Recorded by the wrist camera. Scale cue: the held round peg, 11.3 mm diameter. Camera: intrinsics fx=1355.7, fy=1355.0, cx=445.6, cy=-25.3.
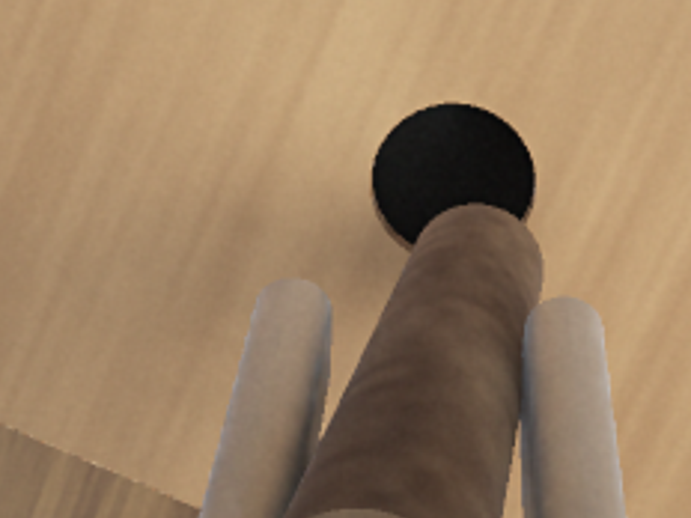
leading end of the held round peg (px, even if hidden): [479, 262]
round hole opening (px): [453, 184]
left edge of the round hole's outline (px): [370, 184]
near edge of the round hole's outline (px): [452, 103]
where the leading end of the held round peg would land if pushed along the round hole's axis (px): [479, 246]
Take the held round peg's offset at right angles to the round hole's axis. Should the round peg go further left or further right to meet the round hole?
left
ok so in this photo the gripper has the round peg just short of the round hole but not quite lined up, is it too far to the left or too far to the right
too far to the right
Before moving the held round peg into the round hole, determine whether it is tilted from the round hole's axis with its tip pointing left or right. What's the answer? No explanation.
right
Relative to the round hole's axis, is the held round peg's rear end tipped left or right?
left
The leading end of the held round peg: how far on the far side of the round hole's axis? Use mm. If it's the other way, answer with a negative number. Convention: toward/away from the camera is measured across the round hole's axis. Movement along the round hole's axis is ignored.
5.7
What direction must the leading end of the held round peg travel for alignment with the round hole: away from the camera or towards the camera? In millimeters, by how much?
towards, 5.7 mm
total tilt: 6.7°
